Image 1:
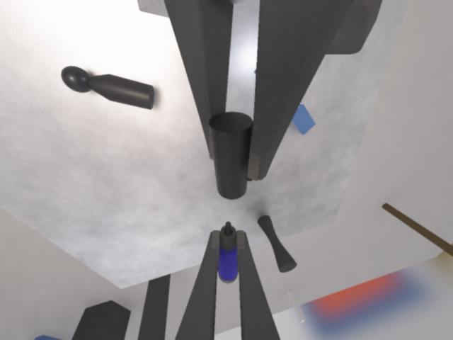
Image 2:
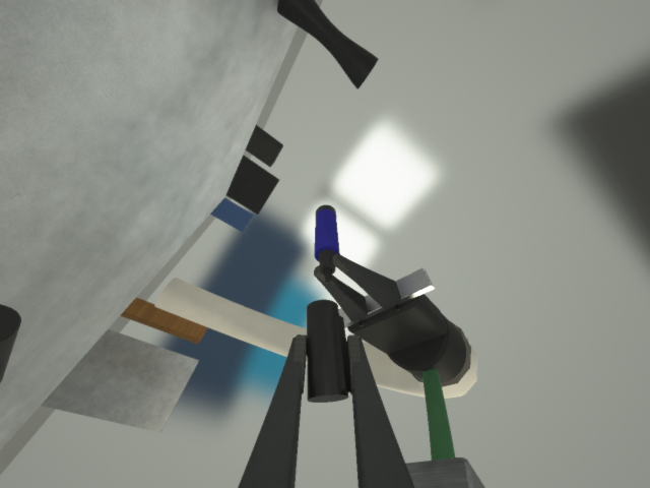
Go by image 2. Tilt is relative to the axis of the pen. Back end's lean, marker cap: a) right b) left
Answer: a
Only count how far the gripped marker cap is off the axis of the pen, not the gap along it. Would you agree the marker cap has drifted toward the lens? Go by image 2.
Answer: Yes
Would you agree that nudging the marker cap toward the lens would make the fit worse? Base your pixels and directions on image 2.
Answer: Yes
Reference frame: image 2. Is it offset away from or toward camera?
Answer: Toward
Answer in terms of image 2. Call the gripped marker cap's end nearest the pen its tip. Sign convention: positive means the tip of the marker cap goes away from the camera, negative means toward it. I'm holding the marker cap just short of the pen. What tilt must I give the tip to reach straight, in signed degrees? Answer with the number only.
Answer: 6
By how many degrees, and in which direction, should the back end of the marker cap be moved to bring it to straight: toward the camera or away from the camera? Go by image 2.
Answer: 6°, toward the camera
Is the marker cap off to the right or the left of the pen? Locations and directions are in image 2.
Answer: It's off to the left.
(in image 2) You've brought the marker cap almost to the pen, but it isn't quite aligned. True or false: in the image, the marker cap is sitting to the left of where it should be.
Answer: True
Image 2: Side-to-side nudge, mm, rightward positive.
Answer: 3.6 mm
